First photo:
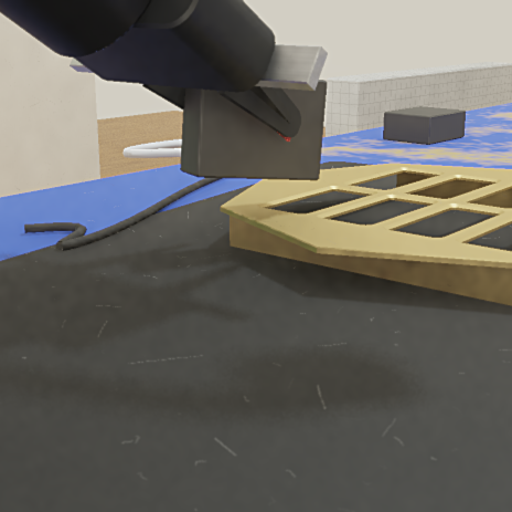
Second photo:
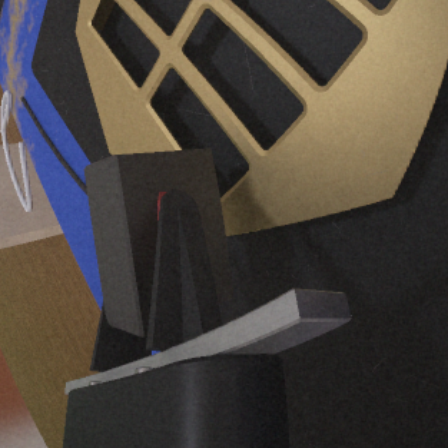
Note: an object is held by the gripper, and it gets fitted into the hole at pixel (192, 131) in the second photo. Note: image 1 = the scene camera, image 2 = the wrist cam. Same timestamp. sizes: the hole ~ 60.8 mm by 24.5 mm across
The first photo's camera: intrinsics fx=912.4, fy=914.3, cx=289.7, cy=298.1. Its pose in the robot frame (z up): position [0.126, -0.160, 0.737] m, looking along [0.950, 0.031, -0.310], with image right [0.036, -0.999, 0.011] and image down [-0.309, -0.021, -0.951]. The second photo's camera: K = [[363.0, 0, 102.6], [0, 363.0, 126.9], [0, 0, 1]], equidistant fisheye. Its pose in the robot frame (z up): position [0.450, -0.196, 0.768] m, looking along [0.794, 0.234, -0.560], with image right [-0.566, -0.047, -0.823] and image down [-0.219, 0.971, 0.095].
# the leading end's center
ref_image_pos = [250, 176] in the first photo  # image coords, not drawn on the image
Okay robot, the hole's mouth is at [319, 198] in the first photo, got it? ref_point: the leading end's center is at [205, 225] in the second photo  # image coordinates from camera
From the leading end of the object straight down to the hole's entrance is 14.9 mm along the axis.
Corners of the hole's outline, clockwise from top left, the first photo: [259, 205], [334, 186], [375, 192], [302, 213]
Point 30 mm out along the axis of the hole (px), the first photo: [320, 135]
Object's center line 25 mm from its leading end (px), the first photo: [254, 118]
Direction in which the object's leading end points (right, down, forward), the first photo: [-0.08, 0.97, 0.23]
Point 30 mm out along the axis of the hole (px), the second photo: [141, 139]
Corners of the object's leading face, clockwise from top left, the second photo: [176, 160], [211, 150], [233, 295], [196, 292]
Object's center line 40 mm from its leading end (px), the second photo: [119, 246]
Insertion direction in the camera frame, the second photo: [0.82, -0.09, 0.56]
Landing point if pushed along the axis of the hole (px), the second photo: [227, 216]
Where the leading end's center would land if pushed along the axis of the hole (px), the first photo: [250, 209]
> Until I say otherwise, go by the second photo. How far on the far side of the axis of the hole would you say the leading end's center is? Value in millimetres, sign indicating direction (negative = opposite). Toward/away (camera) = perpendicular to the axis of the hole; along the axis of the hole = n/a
-6.3
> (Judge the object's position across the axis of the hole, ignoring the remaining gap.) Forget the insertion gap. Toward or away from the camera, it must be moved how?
Away from the camera
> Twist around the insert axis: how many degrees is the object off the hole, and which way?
27°, clockwise
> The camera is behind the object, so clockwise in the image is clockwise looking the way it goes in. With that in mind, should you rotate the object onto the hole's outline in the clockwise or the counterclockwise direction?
Rotate it in the counterclockwise direction.
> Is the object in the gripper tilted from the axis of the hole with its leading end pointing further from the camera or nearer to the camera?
Nearer
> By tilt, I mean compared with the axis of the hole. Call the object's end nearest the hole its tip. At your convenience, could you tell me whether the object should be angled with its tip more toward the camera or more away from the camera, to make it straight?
Away
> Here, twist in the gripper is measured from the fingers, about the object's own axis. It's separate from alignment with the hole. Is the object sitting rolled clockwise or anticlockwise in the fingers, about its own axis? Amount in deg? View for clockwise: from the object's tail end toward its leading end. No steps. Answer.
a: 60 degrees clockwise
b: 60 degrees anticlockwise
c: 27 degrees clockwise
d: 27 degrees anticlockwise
c
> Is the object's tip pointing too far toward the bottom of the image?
Yes
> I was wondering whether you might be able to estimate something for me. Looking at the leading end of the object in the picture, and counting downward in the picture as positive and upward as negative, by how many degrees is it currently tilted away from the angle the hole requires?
+6°
